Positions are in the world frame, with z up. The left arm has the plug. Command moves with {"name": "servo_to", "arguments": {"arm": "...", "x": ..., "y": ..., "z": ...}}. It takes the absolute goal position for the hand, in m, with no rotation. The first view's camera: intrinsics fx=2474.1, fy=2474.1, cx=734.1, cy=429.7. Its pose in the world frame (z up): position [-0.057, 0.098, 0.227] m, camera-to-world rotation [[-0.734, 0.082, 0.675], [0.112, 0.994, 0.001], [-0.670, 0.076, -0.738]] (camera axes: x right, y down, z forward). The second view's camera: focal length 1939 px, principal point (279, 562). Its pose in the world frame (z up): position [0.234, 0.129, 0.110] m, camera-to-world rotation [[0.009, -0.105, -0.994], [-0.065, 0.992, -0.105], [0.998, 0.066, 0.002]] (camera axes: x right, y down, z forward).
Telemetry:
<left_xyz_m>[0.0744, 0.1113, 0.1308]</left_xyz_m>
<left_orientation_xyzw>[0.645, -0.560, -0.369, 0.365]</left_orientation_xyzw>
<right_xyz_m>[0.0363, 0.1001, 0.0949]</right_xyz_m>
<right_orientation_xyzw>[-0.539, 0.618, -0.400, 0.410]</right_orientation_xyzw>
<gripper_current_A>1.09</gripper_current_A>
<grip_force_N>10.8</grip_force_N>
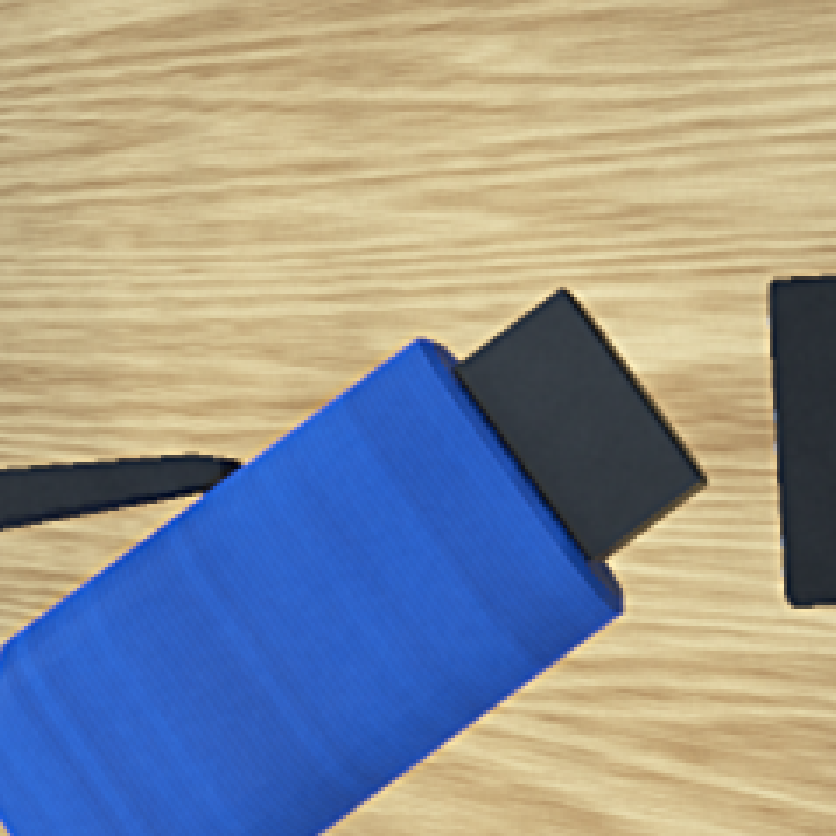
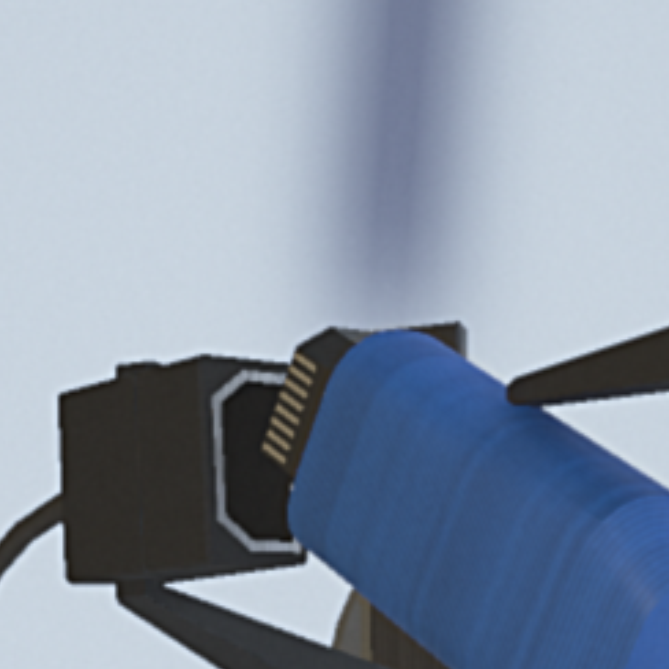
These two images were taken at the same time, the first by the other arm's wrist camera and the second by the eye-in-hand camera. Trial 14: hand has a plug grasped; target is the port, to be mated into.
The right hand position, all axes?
[0.0363, 0.1001, 0.0949]

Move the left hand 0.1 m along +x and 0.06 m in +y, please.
{"name": "servo_to", "arguments": {"arm": "left", "x": 0.1744, "y": 0.1713, "z": 0.1308}}
